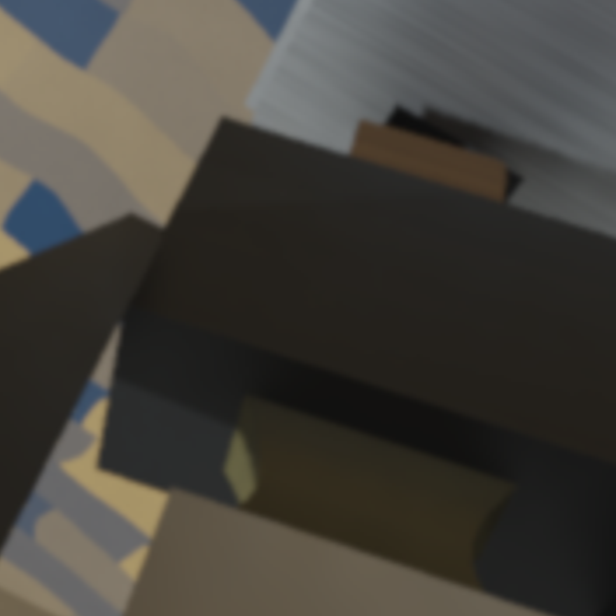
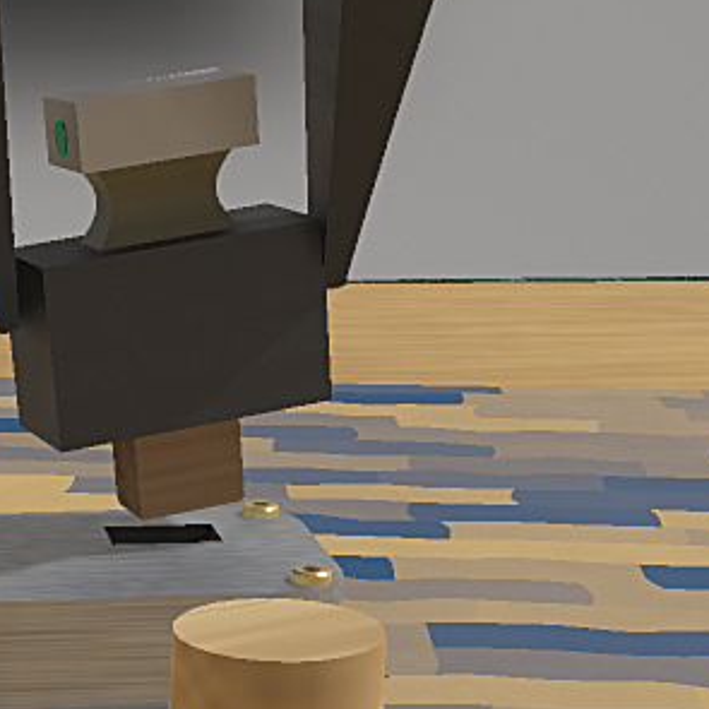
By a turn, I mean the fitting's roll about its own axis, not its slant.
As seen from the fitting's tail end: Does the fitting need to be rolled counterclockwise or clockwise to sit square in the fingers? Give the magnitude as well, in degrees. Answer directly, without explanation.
12° clockwise
